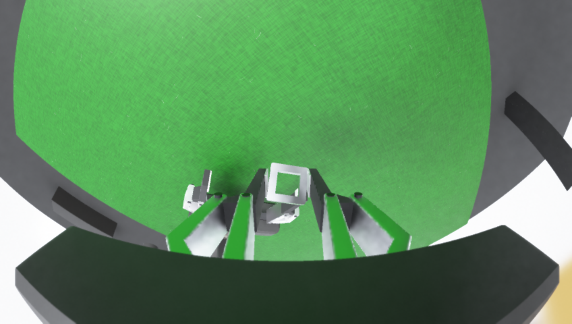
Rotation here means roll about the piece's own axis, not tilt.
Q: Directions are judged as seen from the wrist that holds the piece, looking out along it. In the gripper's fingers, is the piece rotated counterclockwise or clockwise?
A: clockwise
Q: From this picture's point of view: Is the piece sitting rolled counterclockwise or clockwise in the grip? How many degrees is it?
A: 6 deg clockwise
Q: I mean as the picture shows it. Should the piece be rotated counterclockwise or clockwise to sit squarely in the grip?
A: counterclockwise
